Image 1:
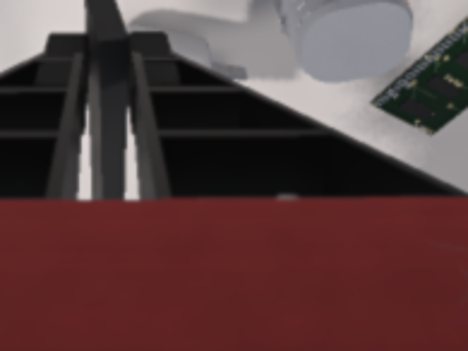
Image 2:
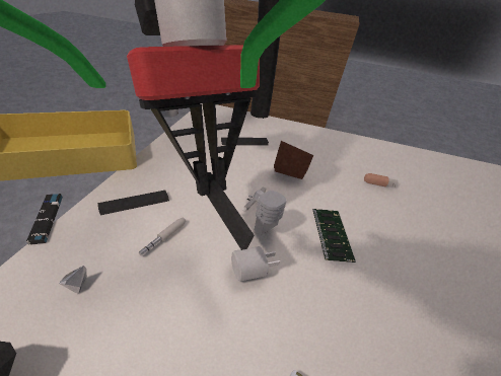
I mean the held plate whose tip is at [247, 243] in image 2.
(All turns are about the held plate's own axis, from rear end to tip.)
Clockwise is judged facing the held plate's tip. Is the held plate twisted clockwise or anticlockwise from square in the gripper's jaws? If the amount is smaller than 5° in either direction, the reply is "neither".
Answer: clockwise
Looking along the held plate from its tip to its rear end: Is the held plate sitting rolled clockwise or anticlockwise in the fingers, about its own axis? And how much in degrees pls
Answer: 11° clockwise
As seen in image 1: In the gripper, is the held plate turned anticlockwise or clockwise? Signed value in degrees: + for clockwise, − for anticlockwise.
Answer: -11
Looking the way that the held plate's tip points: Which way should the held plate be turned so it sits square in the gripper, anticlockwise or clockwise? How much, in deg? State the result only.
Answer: 11° clockwise
